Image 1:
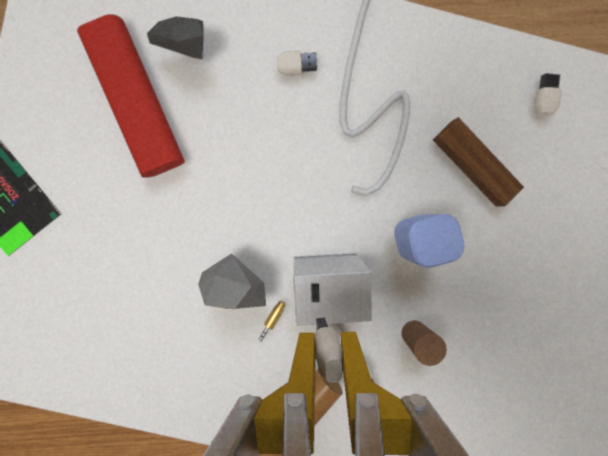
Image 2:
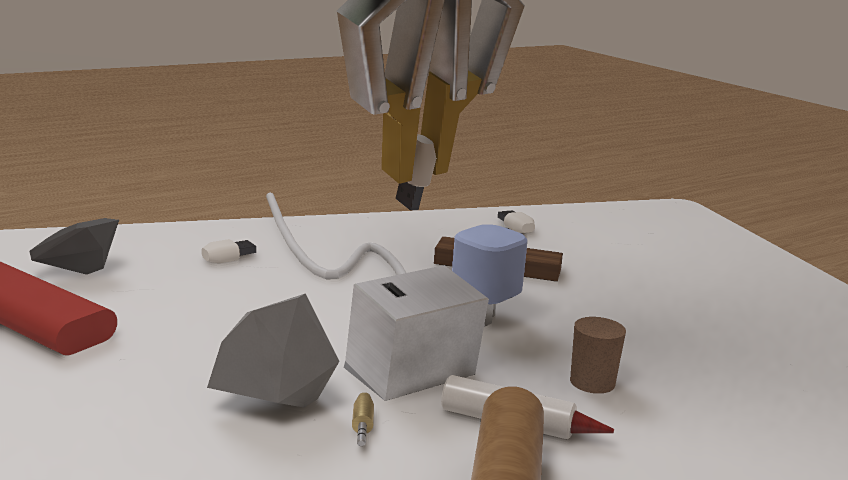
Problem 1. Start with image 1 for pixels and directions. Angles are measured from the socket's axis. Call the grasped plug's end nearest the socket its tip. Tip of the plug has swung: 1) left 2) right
1

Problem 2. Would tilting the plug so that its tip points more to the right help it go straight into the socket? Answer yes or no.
yes

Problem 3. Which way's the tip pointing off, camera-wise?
Toward the camera.

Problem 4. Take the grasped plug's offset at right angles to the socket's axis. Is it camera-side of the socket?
No.

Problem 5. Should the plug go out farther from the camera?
No
